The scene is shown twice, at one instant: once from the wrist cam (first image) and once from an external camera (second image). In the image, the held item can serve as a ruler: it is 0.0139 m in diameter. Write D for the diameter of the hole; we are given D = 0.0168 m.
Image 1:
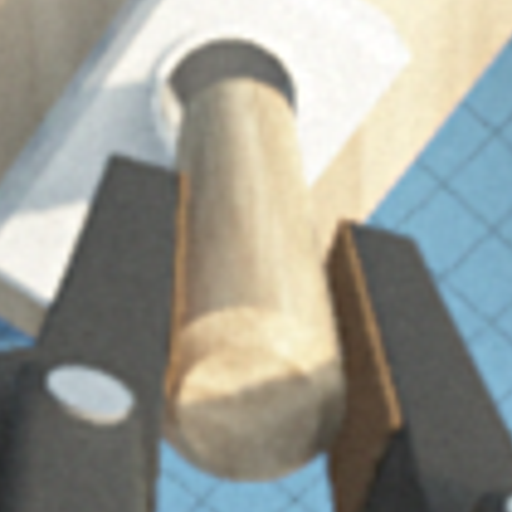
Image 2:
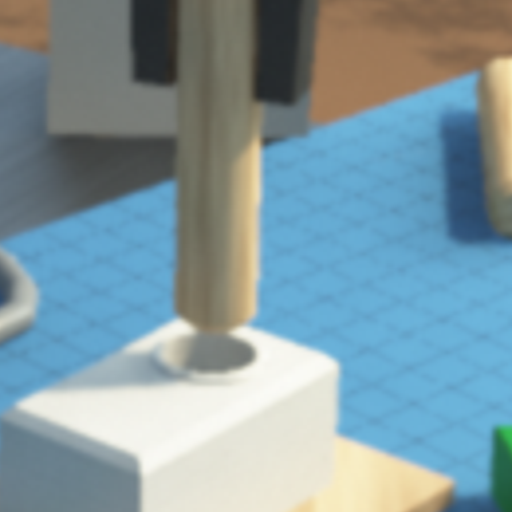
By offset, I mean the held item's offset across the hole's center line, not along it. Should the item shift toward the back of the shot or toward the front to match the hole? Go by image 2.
Toward the back
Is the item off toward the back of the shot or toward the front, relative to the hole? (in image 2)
Toward the front
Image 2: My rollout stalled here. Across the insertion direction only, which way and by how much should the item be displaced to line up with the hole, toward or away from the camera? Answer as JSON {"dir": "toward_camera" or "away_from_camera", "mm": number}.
{"dir": "away_from_camera", "mm": 1.7}
